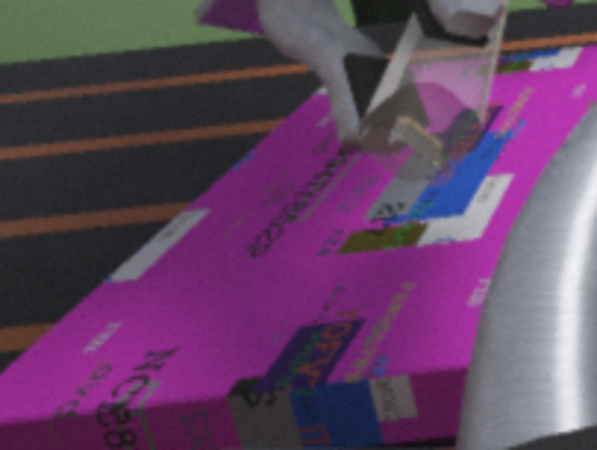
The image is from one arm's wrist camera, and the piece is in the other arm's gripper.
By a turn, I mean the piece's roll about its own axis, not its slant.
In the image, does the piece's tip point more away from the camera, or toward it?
Toward
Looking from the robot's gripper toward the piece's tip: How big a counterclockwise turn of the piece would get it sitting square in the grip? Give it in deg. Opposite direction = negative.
-16
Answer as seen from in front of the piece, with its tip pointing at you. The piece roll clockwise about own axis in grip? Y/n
Yes
